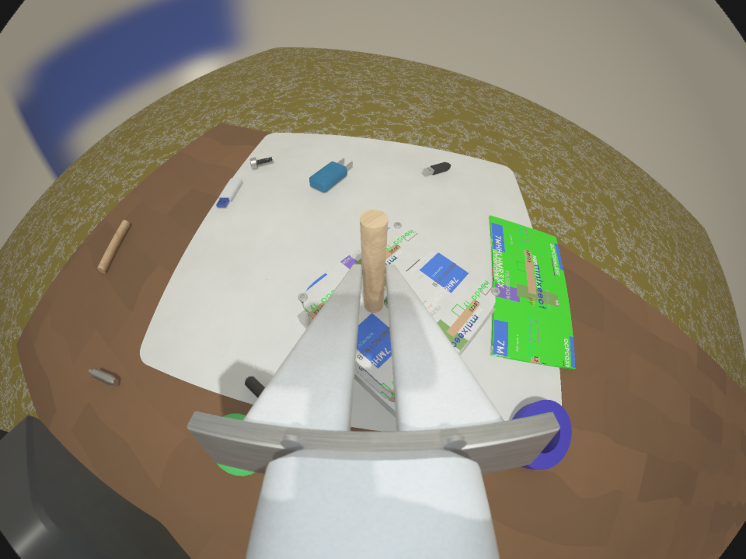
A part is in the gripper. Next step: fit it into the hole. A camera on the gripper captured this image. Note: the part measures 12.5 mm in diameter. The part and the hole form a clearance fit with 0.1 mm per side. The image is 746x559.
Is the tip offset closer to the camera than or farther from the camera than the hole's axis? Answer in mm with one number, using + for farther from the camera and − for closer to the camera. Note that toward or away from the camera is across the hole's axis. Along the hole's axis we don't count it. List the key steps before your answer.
Tip at (373, 304), hole at (393, 301)
Gap along the axis ≈ 1.4 mm
Pushed straight in, it lands at (373, 305)
Its miss has a component of 4.9 px closer to the camera
Scale that way ≈ 1.3 px/mm
Offset = 4.9 / 1.3 = 3.8 mm
=> -3.8
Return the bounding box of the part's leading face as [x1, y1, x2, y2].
[364, 296, 383, 312]
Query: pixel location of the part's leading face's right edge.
(383, 305)
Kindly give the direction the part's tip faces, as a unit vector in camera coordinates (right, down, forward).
[0.01, 0.58, 0.82]
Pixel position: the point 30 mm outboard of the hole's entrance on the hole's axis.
(396, 274)
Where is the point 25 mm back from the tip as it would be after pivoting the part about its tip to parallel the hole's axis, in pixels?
(373, 282)
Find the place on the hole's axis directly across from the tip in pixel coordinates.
(393, 300)
